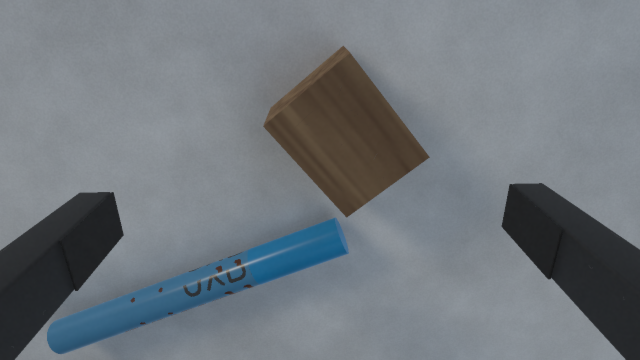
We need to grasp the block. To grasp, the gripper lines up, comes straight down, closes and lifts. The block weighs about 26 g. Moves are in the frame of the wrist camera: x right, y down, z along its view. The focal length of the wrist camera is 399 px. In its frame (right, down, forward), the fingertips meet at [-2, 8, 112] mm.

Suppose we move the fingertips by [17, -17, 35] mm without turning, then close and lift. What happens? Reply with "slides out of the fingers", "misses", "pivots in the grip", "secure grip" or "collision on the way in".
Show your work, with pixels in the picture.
Open fingertips: [214, 158] and [506, 152]
Their height above the table: 15 mm
Way in: clear.
The fingers overlap it by 12 mm from their tips.
Width at the pads: 48 mm
Once gripped, the pads press on it about 15° from head-on.
Weight: about 26 g
Center of mass: [344, 130], 10 mm horizontally from the middle of where it's gripped
The pads can hold that.
Answer: secure grip
